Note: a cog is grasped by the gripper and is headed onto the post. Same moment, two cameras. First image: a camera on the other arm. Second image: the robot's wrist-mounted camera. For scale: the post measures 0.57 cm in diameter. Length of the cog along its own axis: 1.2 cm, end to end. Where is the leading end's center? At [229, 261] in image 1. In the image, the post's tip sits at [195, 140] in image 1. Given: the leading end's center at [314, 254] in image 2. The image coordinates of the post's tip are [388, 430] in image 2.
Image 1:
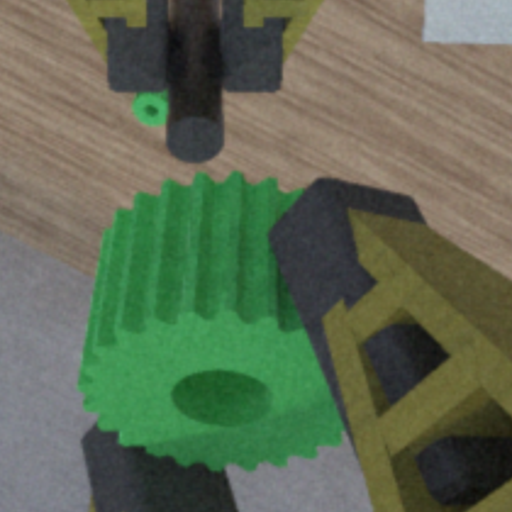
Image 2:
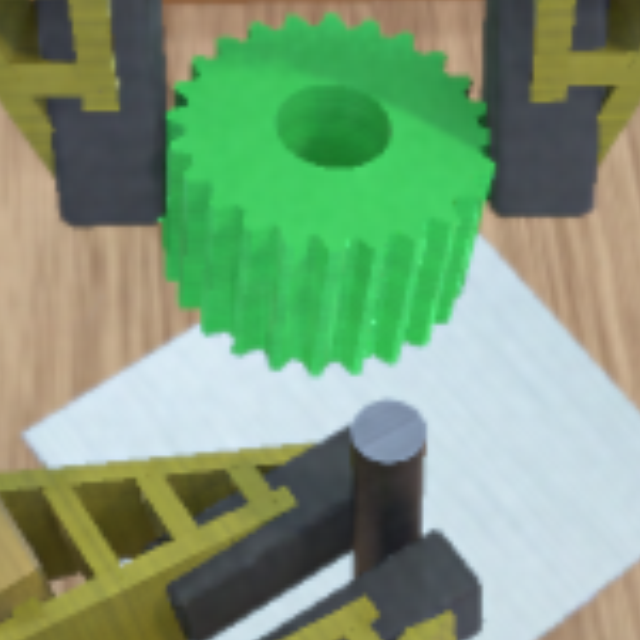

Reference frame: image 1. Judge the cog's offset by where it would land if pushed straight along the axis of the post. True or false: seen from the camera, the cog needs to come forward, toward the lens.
False
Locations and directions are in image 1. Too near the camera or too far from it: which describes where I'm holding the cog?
Too near the camera.
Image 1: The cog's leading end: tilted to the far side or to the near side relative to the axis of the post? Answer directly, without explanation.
near side
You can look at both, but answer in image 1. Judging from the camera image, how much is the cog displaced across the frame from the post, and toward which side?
2.7 mm toward the right
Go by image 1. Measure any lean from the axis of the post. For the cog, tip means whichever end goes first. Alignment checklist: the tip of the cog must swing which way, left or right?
left
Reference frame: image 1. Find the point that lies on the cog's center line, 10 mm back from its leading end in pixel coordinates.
[223, 373]
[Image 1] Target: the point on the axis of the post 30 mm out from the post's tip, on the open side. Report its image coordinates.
[195, 400]
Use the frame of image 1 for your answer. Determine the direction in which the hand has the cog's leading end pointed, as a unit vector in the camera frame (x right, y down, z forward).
[0.06, -0.68, 0.73]
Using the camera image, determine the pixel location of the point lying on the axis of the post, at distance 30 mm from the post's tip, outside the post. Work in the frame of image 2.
[395, 150]
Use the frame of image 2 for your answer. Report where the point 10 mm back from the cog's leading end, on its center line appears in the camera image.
[330, 149]
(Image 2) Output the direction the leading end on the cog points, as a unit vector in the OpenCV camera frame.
[-0.11, 0.62, 0.77]
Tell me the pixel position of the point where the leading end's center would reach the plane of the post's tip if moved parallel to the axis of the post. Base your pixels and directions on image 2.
[320, 432]
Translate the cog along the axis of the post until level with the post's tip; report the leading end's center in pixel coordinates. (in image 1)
[223, 104]
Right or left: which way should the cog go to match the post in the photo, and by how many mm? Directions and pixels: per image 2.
Right, 5.1 mm
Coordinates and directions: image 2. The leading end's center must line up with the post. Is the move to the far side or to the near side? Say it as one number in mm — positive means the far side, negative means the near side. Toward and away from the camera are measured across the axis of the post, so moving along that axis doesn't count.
0.2
